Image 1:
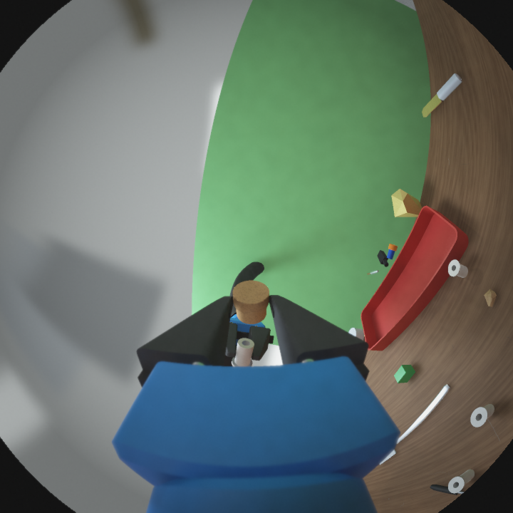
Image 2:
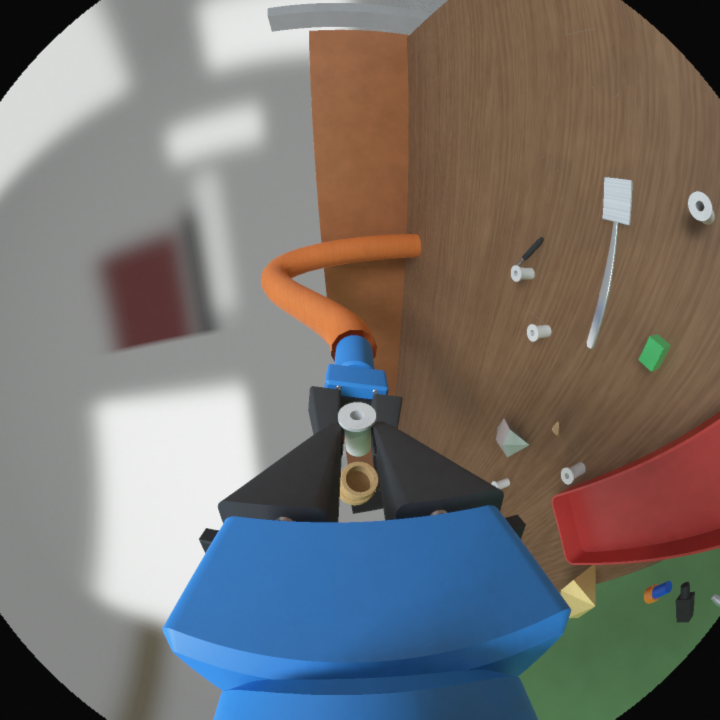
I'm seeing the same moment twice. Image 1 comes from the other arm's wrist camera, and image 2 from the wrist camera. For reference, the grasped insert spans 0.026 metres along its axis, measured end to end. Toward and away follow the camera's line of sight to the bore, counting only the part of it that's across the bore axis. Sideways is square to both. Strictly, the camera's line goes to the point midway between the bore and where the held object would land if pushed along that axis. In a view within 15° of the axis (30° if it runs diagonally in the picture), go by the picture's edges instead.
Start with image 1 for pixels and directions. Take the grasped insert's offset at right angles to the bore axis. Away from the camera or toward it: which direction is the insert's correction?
Away from the camera.
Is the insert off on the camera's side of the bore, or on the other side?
the camera's side
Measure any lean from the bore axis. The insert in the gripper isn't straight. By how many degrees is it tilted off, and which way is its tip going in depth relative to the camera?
16°, tip away from the camera
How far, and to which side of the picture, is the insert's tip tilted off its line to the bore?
11° to the right
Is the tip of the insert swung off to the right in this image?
Yes.
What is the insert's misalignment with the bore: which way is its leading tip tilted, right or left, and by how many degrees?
Right, 11 degrees
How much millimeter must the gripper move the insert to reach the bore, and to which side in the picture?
5.9 mm to the right
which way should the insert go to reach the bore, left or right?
right
